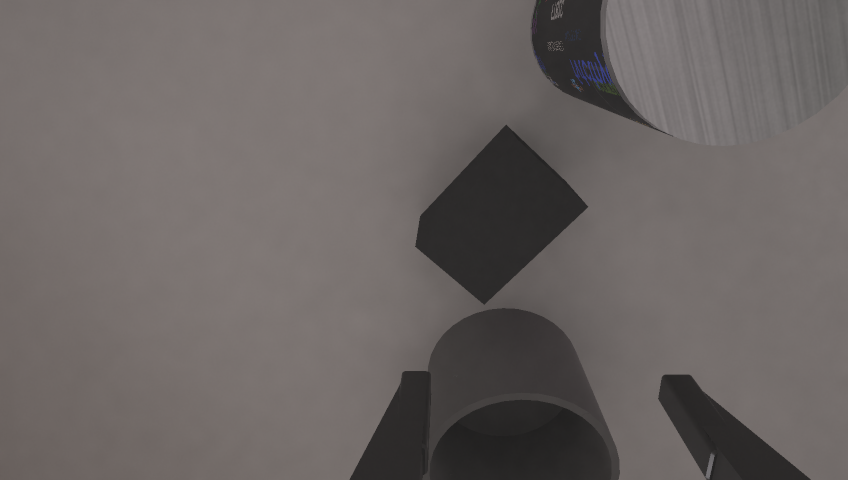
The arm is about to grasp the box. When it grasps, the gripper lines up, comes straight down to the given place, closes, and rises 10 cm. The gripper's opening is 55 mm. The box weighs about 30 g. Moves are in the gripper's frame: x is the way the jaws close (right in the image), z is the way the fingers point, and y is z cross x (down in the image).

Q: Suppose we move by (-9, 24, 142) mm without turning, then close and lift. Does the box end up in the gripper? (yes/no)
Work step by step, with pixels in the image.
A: Open fingertips: (422, 255) and (529, 255)
Their height above the table: 9 mm
Way in: clear.
The fingers overlap it by 35 mm from their tips.
They meet a corner or a slope.
That's too steep for friction to hold.
Answer: no

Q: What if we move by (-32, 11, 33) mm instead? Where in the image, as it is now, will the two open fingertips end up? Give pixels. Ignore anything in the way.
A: (334, 348) and (509, 349)

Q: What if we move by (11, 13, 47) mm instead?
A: (467, 331) and (633, 332)

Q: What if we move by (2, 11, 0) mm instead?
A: (440, 421) and (661, 425)
